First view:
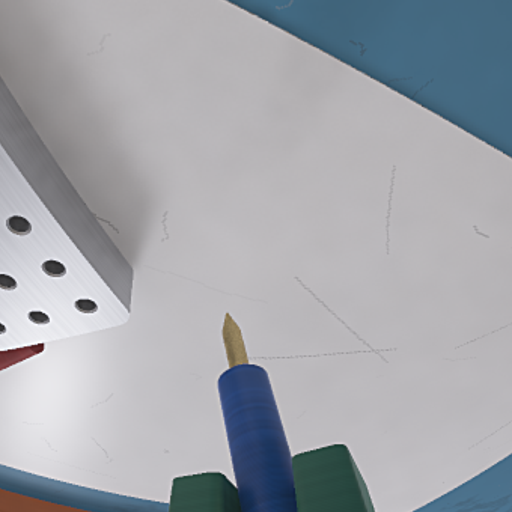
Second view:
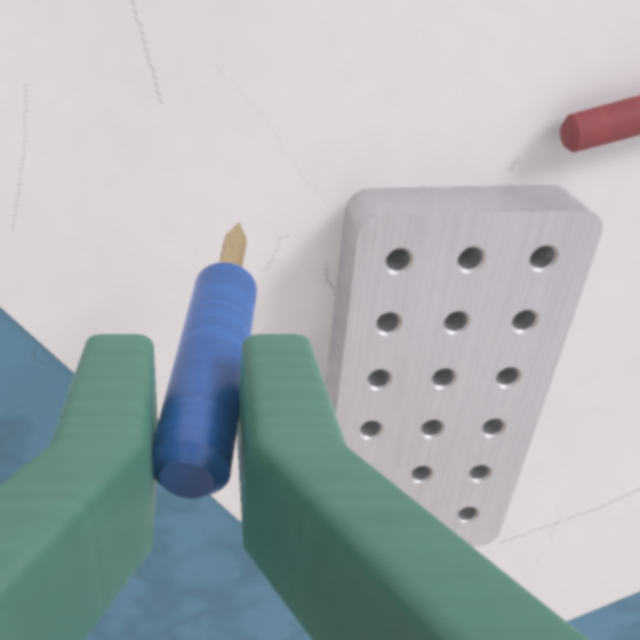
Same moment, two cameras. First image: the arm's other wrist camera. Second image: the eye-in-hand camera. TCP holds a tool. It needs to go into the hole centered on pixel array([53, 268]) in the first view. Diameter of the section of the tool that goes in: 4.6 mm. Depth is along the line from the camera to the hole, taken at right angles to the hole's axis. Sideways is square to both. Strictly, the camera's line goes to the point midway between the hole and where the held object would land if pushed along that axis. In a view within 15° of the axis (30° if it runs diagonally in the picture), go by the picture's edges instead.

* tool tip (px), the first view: [227, 313]
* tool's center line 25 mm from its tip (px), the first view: [244, 385]
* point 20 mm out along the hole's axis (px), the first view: [39, 331]
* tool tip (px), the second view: [238, 223]
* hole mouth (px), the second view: [388, 323]
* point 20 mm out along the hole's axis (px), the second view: [410, 371]
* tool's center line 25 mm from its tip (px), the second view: [224, 294]
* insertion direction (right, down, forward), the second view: [0.00, -0.59, 0.81]
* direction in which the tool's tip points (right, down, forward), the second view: [0.14, -0.68, 0.72]
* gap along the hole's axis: 5 mm
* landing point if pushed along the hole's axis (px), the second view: [237, 213]
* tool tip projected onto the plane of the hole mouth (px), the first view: [225, 298]
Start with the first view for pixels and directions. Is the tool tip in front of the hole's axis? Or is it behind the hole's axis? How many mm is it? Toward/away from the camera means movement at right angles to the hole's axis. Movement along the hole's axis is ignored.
5 mm behind
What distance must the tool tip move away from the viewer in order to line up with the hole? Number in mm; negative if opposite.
-5
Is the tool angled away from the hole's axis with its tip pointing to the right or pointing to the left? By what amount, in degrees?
4° left
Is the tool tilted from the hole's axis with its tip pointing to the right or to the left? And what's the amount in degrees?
4° left
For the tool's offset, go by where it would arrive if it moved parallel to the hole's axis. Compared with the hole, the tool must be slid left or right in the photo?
Left
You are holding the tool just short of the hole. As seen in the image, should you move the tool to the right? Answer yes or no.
No
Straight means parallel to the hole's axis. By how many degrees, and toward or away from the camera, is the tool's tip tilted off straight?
11 degrees, away from the camera.
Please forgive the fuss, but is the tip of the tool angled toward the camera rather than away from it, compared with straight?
No
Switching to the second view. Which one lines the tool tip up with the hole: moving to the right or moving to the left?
right
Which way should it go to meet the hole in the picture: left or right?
Right
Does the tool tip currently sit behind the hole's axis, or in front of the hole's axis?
in front
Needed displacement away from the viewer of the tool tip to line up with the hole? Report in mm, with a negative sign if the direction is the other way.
38
